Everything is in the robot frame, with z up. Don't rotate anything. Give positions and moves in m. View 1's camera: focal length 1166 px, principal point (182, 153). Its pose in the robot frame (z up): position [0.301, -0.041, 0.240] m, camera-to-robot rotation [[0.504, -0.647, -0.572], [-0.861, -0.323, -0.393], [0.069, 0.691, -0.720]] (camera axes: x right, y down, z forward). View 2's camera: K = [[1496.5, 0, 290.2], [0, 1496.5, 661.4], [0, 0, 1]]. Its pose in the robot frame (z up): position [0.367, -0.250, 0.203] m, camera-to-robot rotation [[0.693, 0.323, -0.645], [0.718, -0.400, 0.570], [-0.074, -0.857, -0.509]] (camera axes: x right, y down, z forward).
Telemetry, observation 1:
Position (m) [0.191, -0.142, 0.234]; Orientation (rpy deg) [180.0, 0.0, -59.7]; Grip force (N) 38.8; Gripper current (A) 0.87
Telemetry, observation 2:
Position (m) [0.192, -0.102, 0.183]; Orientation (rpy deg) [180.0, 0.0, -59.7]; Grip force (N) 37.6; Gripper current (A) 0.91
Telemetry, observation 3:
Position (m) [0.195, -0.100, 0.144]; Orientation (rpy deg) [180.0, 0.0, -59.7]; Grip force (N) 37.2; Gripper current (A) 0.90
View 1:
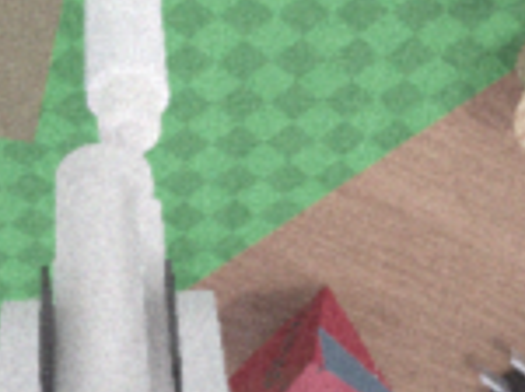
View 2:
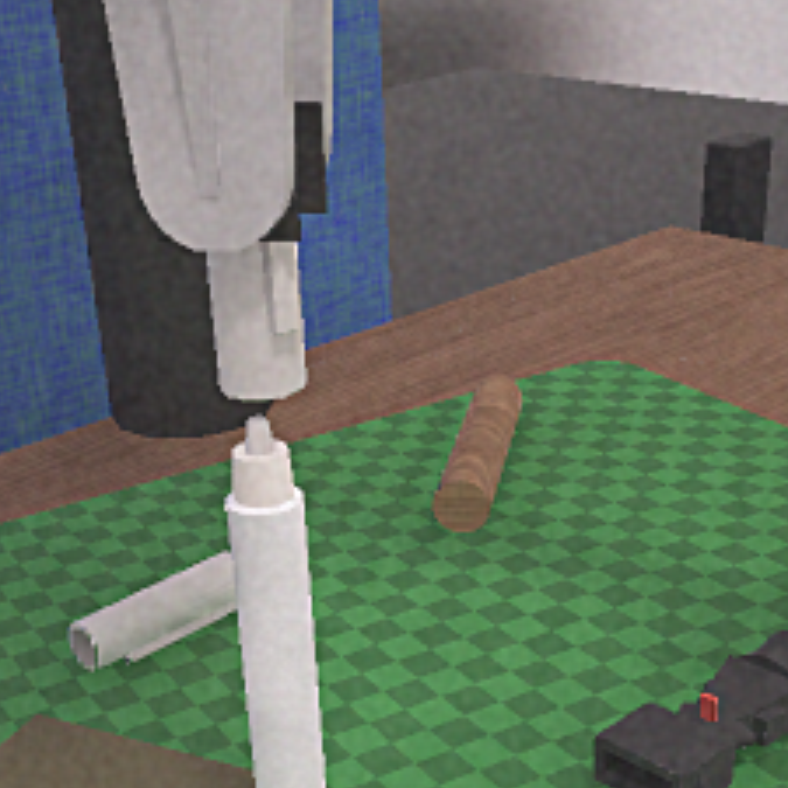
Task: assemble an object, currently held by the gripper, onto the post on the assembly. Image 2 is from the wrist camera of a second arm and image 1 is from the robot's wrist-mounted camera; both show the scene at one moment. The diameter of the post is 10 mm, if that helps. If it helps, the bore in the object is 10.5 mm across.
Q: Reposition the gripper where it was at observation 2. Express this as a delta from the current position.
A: [-0.003, -0.002, 0.039]
